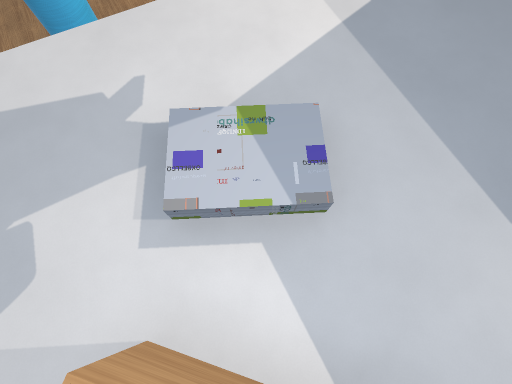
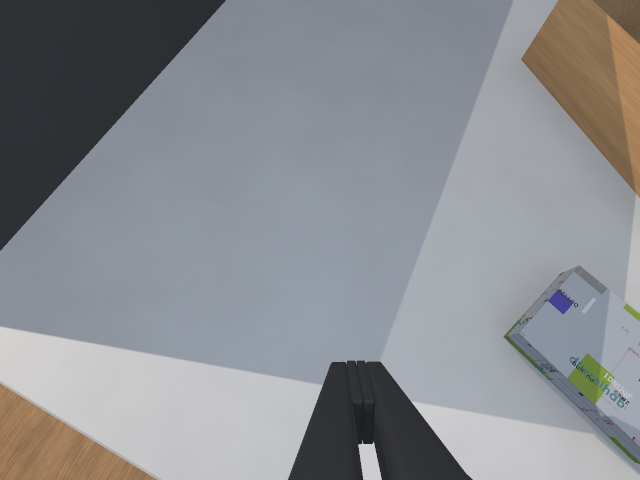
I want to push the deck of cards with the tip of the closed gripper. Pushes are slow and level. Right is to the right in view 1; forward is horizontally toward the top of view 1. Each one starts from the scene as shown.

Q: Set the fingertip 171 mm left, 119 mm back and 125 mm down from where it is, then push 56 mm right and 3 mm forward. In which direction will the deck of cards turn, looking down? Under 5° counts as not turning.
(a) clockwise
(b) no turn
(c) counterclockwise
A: a

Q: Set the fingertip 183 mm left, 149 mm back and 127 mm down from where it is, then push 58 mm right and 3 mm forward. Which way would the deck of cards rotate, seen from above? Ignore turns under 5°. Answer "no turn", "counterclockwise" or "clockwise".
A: no turn

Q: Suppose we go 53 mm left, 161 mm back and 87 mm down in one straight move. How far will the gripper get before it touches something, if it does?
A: All the way

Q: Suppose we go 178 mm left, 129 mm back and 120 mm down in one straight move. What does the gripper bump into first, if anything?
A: Nothing
